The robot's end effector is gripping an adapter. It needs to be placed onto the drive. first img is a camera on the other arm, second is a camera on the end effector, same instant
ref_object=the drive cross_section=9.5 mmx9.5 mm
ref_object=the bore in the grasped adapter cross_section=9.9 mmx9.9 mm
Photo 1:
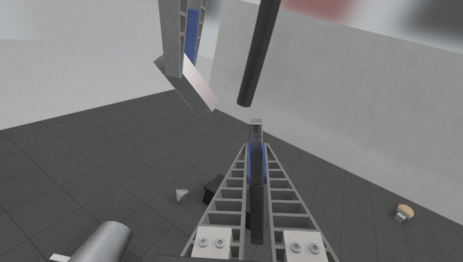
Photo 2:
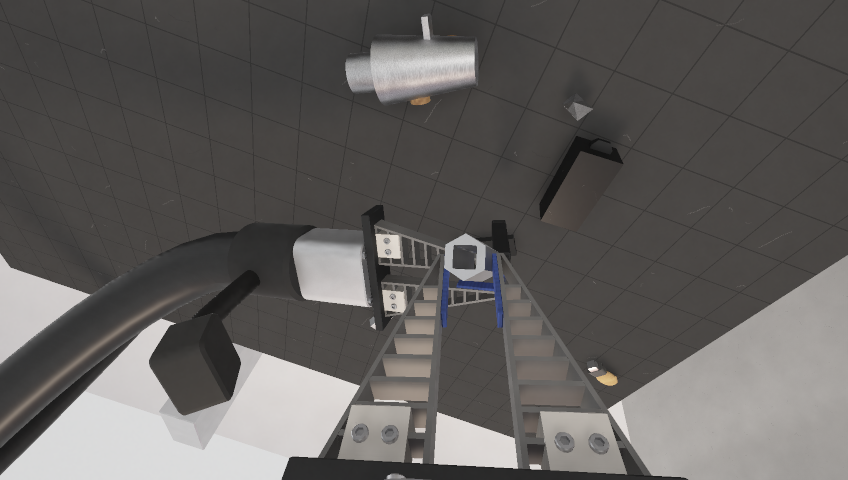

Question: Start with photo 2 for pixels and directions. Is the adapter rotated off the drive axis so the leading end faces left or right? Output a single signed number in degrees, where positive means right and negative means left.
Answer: +8.6
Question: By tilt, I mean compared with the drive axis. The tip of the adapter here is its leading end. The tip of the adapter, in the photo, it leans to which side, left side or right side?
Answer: right
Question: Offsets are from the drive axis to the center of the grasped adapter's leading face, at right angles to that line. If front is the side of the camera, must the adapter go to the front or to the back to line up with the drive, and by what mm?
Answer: To the back, 32.3 mm.
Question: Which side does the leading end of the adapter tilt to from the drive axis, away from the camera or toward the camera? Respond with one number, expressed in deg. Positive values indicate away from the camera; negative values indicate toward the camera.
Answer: +28.7
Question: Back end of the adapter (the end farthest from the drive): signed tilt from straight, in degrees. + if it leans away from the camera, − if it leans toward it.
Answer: -28.7°
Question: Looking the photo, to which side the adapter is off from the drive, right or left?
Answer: Left
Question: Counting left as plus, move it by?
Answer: -10.9 mm
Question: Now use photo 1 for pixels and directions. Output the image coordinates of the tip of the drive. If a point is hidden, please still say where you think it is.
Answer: [255, 120]
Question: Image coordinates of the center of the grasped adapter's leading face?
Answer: [208, 108]
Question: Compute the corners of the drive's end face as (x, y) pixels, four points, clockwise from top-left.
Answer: [250, 118], [260, 118], [261, 122], [250, 122]
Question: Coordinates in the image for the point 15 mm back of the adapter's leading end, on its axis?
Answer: [194, 91]
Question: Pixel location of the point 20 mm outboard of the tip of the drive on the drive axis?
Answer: [255, 93]
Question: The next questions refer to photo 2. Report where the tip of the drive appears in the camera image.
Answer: [506, 301]
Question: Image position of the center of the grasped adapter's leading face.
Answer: [483, 262]
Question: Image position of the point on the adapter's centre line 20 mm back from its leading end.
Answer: [475, 260]
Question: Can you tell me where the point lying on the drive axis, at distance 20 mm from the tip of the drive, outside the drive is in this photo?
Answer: [508, 321]
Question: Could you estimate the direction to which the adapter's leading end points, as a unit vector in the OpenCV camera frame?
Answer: [0.34, 0.11, 0.94]
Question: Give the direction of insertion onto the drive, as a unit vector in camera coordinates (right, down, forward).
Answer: [0.15, -0.37, 0.92]
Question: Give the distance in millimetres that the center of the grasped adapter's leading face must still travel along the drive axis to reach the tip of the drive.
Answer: 14.1 mm
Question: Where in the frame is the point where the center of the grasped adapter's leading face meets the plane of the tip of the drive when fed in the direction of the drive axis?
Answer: [483, 251]
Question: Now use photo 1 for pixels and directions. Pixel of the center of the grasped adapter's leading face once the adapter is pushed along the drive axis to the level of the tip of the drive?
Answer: [210, 128]
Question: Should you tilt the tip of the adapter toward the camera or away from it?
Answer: toward
